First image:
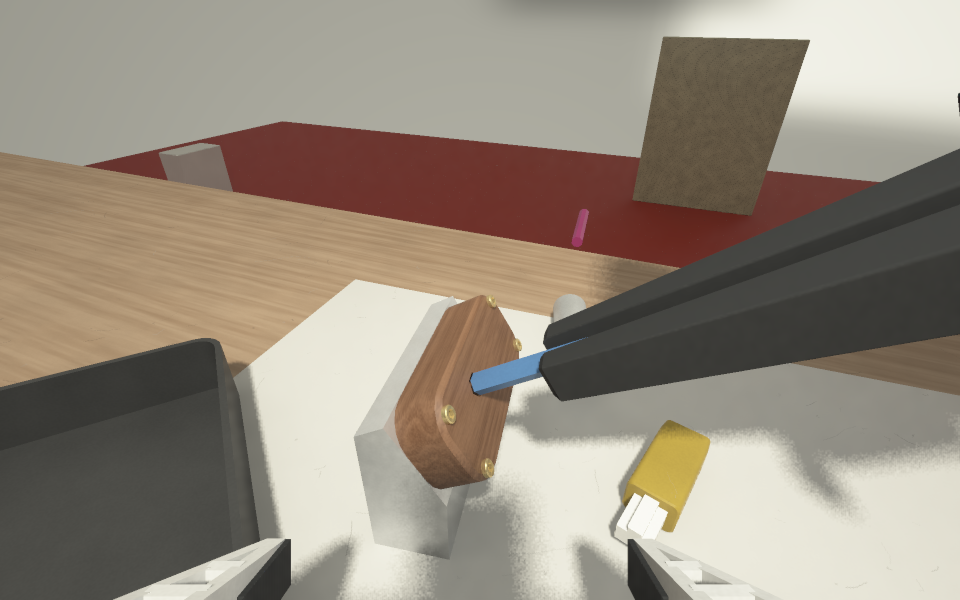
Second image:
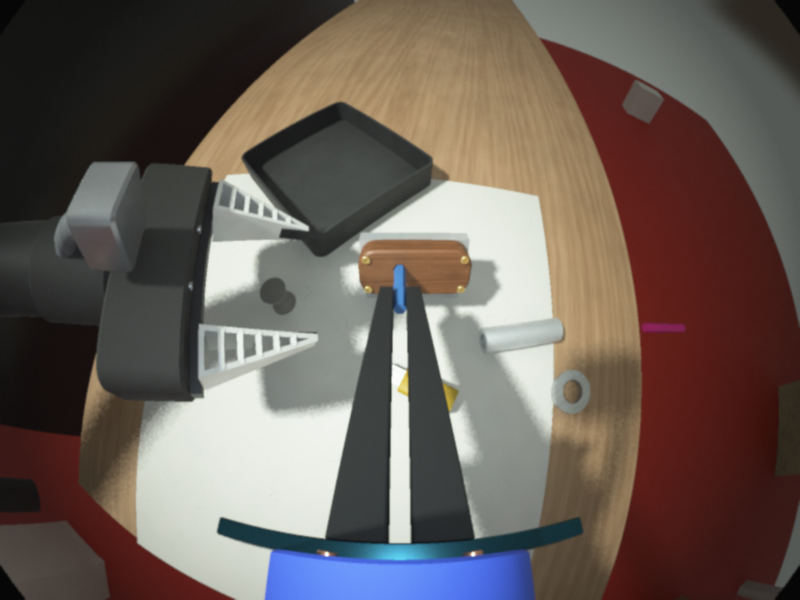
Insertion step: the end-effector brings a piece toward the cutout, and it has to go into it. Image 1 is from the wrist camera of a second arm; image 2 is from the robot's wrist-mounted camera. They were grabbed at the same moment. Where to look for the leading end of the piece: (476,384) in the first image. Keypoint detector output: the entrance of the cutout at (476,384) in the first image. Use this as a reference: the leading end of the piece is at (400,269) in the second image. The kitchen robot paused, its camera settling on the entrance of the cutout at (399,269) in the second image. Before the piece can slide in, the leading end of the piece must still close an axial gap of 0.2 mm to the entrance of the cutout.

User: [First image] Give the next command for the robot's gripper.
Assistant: It's lined up and straight, so slide it straight in.
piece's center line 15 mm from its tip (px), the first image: (519,371)
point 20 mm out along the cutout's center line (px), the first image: (533,367)
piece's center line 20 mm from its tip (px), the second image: (400,288)
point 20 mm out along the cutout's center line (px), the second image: (399,288)
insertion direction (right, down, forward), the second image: [0.00, -0.62, 0.79]
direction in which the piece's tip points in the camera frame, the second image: [0.00, -0.61, 0.79]
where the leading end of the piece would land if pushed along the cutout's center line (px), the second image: (400,269)
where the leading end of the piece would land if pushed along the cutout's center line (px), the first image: (476,384)
